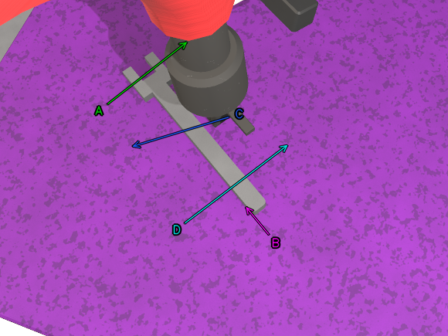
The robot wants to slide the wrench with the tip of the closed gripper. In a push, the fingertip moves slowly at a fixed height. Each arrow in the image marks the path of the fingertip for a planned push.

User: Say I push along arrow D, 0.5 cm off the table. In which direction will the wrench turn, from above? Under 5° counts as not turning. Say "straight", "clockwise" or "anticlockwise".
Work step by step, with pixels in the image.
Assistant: The push goes from (184, 223) to (286, 145).
In the image, it goes mostly right.
The center of mass is at (190, 126).
The push's line passes below the center of mass.
Pushing right, below the center of mass, turns it counterclockwise.
Answer: anticlockwise
